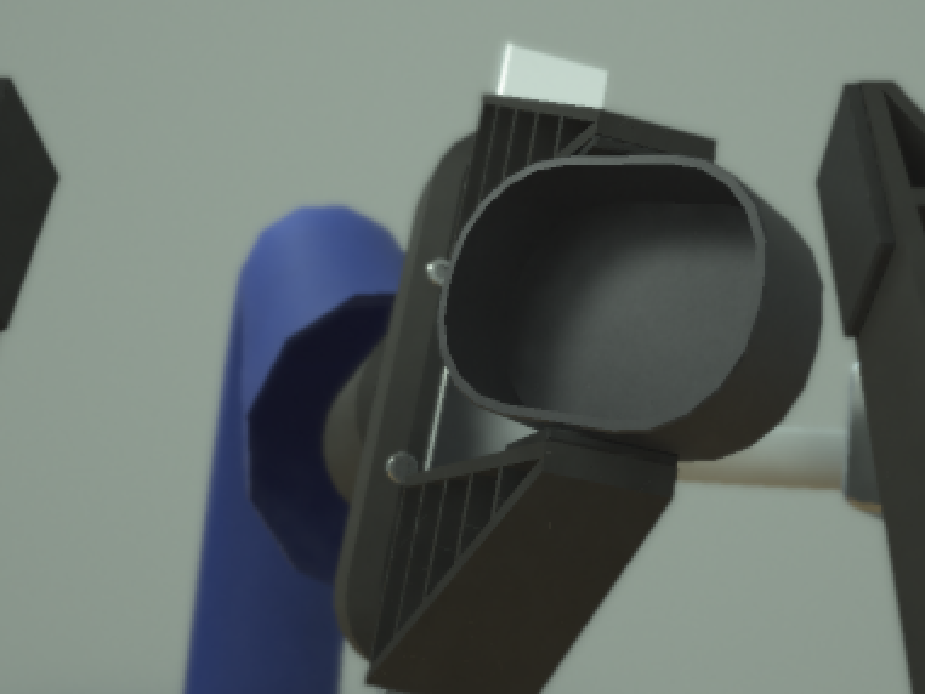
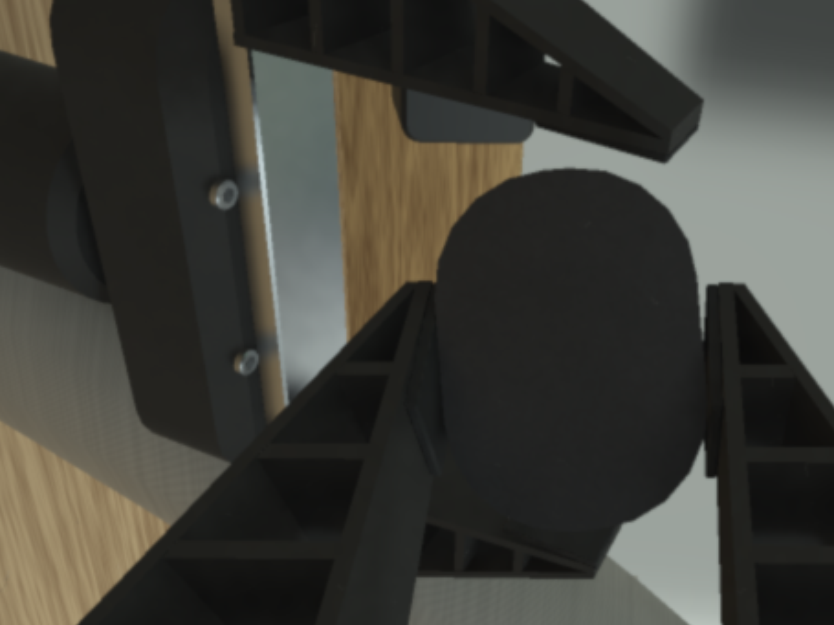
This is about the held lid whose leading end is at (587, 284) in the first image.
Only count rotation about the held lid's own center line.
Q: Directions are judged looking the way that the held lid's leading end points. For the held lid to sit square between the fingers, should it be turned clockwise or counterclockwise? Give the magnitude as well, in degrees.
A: 5° clockwise
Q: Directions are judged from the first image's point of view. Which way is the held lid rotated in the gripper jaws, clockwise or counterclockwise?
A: clockwise
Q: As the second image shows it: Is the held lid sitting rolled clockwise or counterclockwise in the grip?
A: counterclockwise
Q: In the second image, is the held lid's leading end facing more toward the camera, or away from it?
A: away
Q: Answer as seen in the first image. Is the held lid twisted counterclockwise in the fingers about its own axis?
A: no
